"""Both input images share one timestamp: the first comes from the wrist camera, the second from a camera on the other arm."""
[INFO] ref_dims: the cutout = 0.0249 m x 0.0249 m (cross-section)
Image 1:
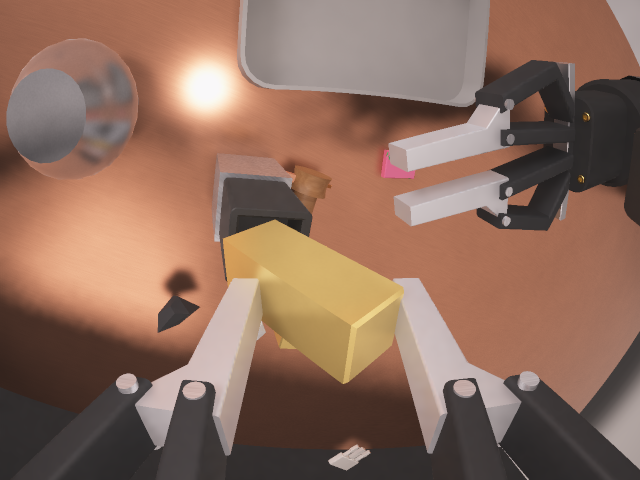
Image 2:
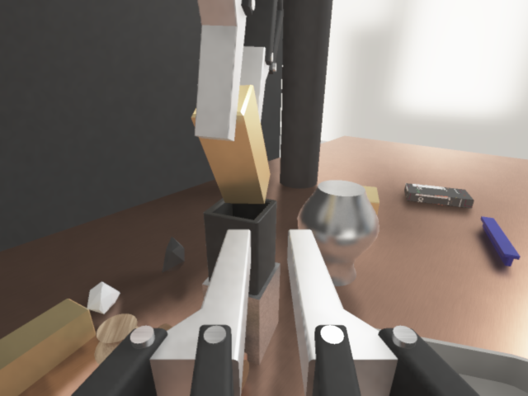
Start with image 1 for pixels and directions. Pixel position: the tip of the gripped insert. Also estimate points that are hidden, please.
(249, 255)

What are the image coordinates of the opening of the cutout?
(268, 248)

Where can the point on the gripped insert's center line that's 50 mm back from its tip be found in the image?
(353, 323)

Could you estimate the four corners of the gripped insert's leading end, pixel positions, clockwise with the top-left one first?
(224, 239), (271, 221), (272, 268), (229, 288)

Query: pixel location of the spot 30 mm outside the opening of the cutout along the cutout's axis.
(284, 288)

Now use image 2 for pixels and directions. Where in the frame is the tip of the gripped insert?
(248, 189)

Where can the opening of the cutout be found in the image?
(241, 206)

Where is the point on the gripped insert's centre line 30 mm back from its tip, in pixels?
(237, 149)

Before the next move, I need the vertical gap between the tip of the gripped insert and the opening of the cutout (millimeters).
7 mm

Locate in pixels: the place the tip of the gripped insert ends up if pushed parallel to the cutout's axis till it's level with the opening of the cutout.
(248, 201)

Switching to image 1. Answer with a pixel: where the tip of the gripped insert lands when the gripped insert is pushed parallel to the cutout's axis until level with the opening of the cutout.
(247, 246)

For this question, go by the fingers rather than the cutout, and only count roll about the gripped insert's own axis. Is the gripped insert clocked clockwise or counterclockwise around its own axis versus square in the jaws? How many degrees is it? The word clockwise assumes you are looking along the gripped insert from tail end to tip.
clockwise, 3.7°

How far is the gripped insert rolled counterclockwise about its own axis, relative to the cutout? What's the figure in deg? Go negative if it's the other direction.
10.3

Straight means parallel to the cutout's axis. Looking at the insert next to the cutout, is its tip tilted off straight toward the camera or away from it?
Its tip is tilted off toward the camera.

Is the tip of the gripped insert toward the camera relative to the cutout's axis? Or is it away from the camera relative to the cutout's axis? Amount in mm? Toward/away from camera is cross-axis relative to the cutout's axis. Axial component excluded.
toward, 4 mm

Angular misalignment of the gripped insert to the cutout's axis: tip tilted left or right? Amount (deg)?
left, 25.9°

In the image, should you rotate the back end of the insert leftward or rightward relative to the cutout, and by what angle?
Leftward, 25.9°

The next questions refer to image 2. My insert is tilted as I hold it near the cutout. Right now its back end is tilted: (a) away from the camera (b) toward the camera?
b

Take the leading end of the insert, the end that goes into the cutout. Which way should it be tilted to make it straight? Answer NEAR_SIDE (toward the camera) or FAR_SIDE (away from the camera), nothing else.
NEAR_SIDE

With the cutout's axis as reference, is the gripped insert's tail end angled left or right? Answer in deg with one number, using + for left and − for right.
10.7

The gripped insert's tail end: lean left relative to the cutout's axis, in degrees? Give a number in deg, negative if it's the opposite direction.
10.7

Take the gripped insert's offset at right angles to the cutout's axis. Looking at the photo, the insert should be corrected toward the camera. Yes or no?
Yes

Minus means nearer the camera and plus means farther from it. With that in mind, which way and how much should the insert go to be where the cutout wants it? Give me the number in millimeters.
-7 mm
